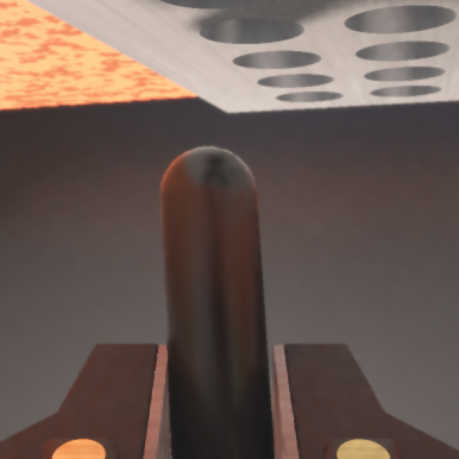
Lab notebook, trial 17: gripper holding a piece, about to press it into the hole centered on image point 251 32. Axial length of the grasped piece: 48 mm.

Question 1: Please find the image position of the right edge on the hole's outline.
(304, 31)

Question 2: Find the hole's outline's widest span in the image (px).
105 px

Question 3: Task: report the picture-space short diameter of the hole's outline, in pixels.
25 px

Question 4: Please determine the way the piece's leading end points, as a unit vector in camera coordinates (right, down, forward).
[-0.06, -0.98, 0.17]

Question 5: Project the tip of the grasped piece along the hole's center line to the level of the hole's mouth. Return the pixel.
(203, 40)

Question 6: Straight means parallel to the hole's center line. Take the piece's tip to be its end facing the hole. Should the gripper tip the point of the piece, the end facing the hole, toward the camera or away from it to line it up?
Toward the camera

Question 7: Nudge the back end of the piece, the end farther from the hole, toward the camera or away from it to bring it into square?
Away from it

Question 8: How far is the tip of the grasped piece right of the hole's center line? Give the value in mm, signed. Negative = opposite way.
-5.8

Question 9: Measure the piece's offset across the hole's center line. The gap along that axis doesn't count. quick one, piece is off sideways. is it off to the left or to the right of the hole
to the left

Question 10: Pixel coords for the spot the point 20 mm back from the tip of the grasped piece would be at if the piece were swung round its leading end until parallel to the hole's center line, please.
(208, 316)

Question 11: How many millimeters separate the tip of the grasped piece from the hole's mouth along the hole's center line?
13.2 mm

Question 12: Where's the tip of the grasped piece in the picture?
(205, 148)

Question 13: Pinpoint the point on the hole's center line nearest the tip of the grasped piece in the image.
(254, 144)

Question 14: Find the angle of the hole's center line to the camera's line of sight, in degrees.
76 deg

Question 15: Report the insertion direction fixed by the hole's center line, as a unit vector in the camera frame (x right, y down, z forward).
[-0.02, -1.00, 0.09]

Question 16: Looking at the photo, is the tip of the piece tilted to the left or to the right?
To the left.

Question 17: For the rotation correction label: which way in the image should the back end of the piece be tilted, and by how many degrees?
Left, 2°

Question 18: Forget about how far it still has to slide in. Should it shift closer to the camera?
Yes

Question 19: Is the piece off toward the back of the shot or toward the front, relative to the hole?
Toward the back

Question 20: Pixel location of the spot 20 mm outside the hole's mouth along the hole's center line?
(255, 202)

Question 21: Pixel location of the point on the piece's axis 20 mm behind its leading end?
(215, 317)
